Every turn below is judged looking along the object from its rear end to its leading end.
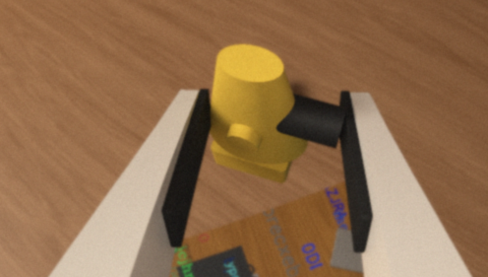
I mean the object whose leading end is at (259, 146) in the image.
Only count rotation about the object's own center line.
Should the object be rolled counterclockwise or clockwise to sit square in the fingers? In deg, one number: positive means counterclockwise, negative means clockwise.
16.1
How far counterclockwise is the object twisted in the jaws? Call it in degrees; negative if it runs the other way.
-16.1
